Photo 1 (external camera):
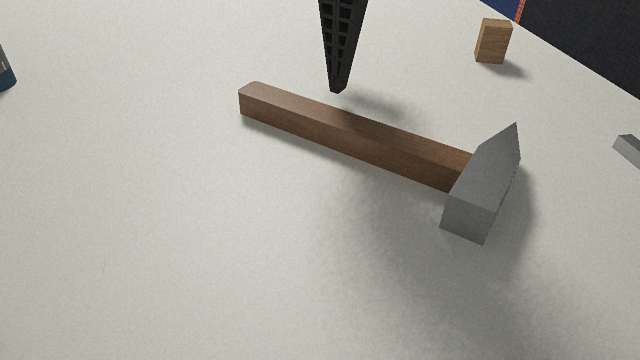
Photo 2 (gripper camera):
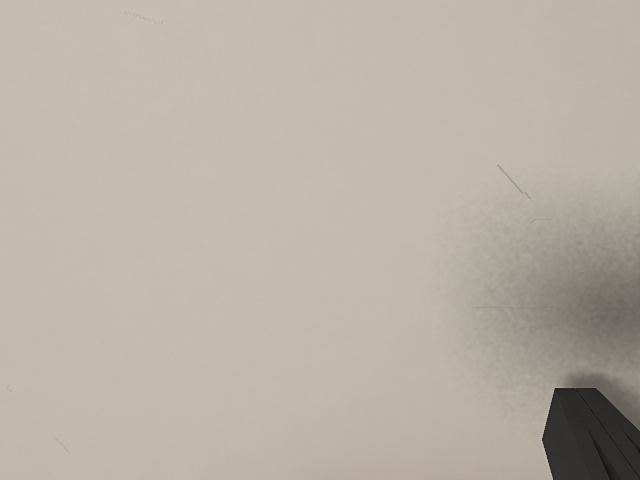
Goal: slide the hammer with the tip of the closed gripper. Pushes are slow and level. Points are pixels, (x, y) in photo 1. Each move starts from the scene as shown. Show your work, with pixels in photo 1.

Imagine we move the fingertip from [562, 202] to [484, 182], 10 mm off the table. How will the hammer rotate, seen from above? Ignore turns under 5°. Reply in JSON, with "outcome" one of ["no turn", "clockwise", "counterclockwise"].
Center of mass: [468, 175]
Looking along the push, its line passes 1 mm right of the center of mass.
That leaves almost no lever to turn it.
Answer: {"outcome": "no turn"}

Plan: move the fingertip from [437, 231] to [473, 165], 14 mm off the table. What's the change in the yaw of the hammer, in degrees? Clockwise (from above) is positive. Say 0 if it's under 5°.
Center of mass: [468, 175]
The line of the push goes through the center of mass.
That leaves almost no lever to turn it.
Answer: 0
